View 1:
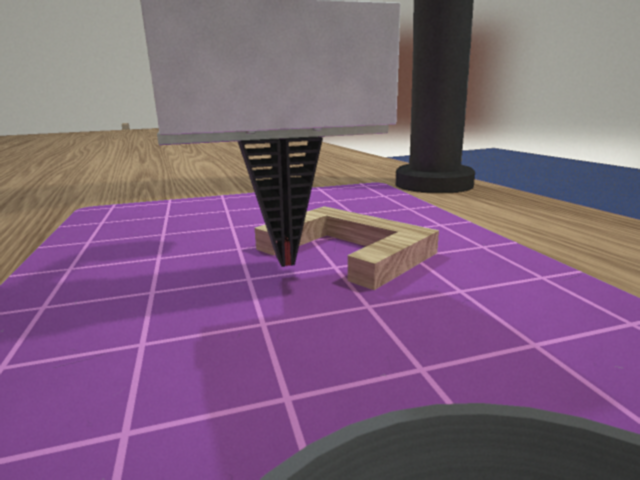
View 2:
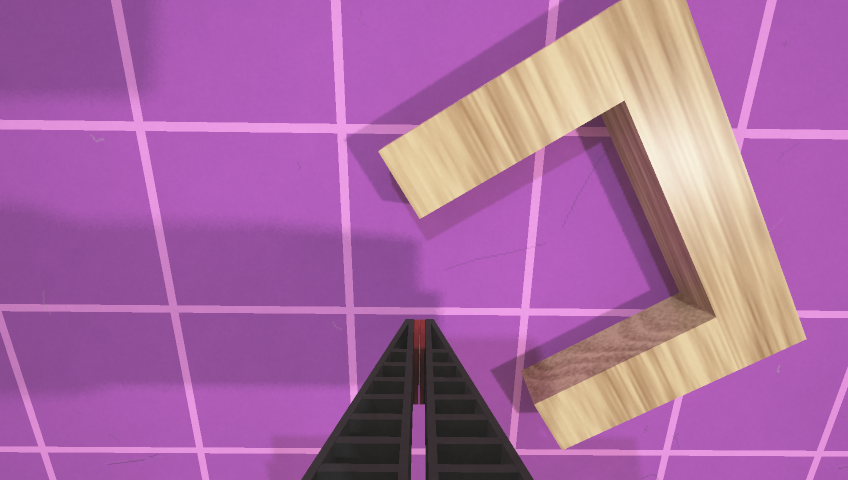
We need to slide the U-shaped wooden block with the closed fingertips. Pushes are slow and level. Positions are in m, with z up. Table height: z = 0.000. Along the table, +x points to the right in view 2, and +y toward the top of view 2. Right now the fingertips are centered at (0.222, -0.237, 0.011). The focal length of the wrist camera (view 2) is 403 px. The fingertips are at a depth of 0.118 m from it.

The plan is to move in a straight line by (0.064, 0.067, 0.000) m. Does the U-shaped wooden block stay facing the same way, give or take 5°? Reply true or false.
false
